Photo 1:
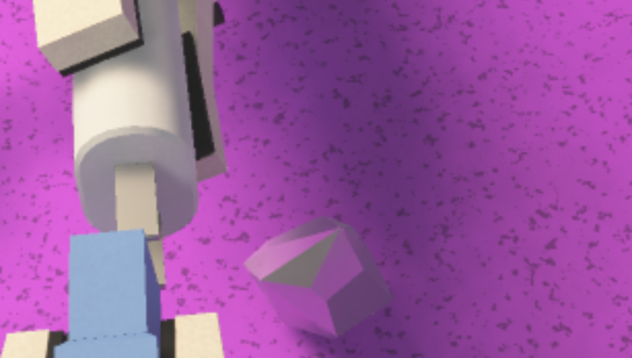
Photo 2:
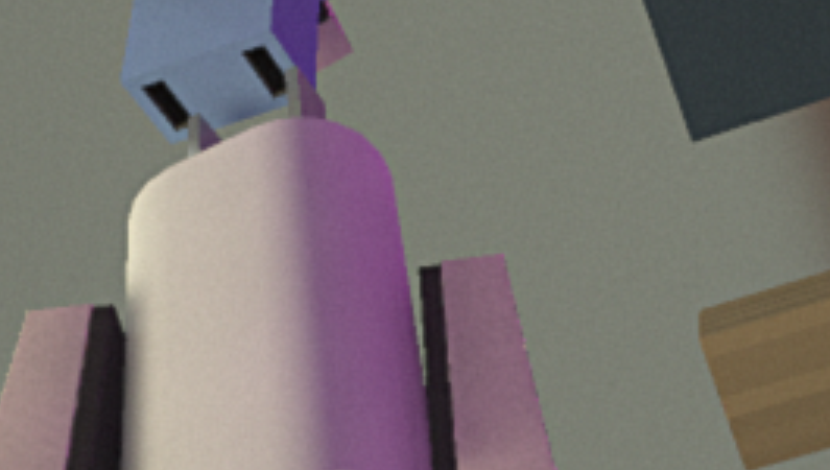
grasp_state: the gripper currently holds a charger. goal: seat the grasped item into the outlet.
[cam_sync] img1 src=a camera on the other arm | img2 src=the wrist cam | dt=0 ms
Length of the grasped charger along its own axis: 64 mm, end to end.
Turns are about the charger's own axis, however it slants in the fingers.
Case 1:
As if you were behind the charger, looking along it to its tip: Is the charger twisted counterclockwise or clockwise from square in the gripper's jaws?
Counterclockwise

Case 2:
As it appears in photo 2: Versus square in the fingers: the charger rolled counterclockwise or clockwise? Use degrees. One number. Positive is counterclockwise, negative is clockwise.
21

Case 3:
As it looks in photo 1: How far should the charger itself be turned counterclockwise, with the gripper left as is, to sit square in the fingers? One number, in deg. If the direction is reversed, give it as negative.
21

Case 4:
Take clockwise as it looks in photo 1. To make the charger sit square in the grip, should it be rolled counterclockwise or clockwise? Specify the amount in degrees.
Counterclockwise, 21 degrees
